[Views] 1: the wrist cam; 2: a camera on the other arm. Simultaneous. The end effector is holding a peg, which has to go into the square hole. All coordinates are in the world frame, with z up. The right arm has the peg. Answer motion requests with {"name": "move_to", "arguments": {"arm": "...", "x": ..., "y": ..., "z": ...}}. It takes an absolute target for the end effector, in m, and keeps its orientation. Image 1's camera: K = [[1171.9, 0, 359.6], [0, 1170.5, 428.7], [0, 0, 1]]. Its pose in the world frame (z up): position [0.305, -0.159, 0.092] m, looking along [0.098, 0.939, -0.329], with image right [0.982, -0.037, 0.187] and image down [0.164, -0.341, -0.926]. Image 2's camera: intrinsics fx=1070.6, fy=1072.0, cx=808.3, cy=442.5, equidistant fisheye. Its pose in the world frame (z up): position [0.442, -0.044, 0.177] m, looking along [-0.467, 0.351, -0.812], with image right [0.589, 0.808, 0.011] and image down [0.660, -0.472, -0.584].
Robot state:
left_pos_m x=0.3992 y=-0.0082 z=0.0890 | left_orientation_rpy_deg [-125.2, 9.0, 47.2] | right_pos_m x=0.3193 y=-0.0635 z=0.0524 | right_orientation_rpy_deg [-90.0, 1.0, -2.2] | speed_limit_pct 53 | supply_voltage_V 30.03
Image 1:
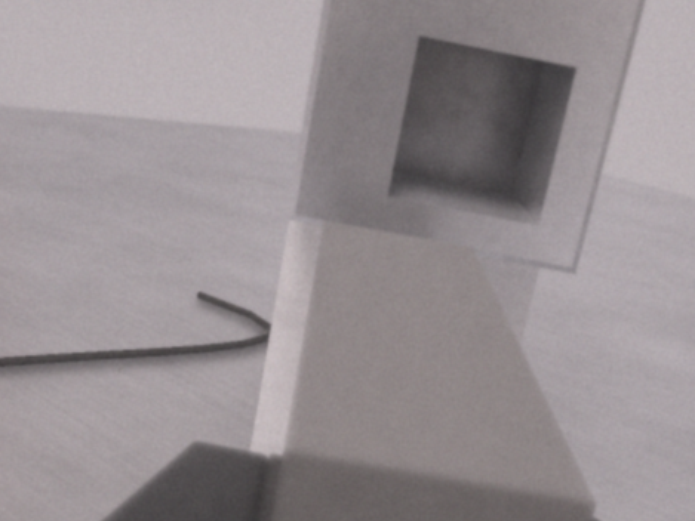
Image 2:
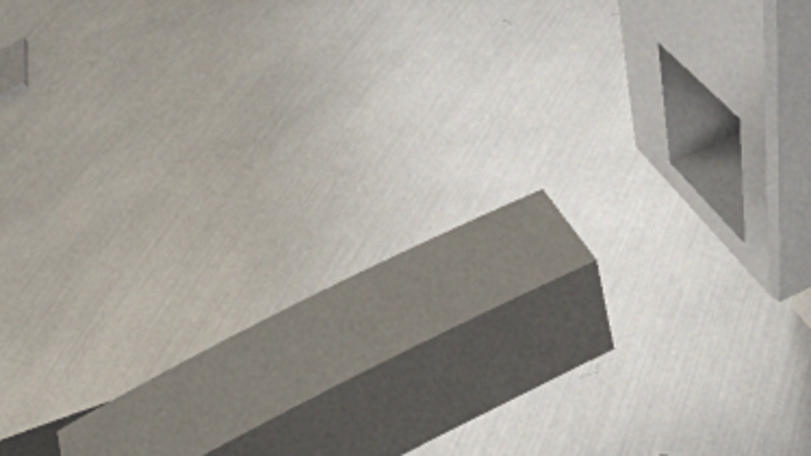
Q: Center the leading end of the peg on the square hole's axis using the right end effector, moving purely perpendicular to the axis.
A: {"name": "move_to", "arguments": {"arm": "right", "x": 0.3293, "y": -0.0639, "z": 0.0762}}
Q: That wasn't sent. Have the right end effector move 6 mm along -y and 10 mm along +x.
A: {"name": "move_to", "arguments": {"arm": "right", "x": 0.3293, "y": -0.0695, "z": 0.0524}}
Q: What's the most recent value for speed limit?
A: 53%
